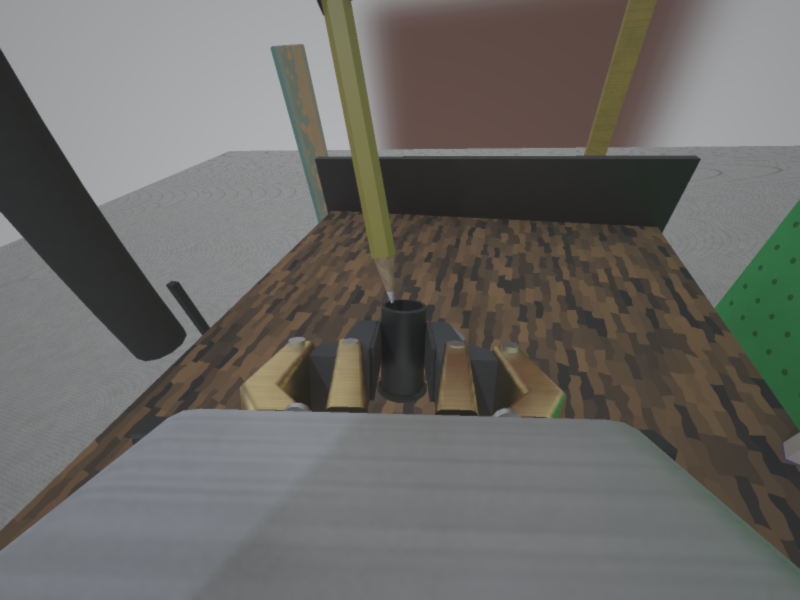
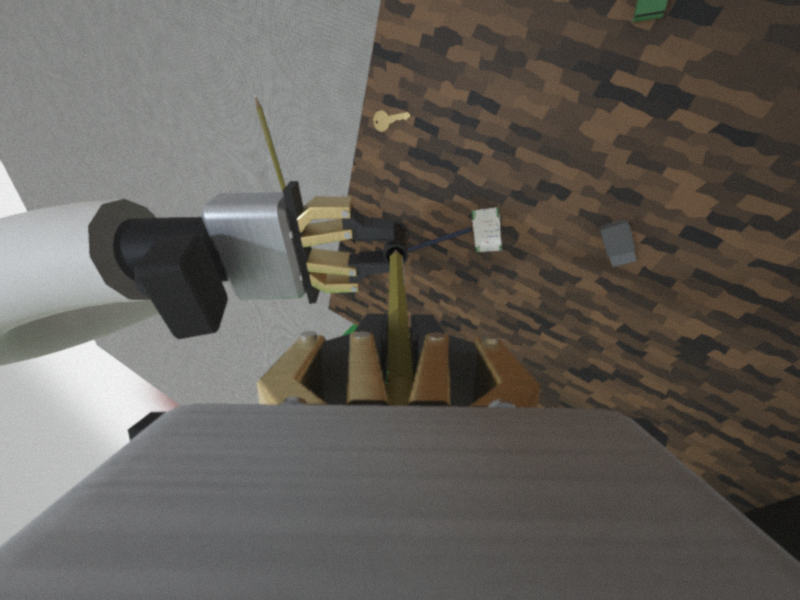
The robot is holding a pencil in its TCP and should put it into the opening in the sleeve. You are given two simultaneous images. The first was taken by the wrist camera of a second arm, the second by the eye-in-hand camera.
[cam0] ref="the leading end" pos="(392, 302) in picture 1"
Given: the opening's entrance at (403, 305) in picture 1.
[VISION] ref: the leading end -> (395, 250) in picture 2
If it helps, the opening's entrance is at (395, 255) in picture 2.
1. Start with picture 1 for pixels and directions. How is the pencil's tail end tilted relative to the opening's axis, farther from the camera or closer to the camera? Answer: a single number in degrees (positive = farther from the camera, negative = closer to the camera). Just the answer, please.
+2
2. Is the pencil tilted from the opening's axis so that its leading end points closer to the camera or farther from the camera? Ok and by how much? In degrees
closer, 2°
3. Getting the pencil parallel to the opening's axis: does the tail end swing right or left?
right
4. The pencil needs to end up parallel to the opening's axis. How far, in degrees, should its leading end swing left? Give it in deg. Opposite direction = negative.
+11
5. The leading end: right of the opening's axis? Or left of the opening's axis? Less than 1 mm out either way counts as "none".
left
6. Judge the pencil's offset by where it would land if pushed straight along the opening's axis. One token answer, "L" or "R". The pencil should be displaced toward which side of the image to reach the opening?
R
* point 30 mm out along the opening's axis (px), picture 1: (405, 224)
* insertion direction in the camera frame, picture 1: [-0.02, 0.96, 0.27]
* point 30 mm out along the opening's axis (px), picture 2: (394, 279)
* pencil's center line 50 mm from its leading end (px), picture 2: (396, 278)
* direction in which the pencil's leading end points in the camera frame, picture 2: [-0.02, -0.45, 0.89]
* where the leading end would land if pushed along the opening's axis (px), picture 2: (395, 250)
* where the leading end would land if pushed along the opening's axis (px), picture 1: (392, 304)
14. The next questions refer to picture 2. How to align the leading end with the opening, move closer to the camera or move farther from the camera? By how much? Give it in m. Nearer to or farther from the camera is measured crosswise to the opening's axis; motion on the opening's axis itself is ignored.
farther, 0.0045 m
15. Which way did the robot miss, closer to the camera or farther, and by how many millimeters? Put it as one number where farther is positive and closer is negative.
-4.5 mm
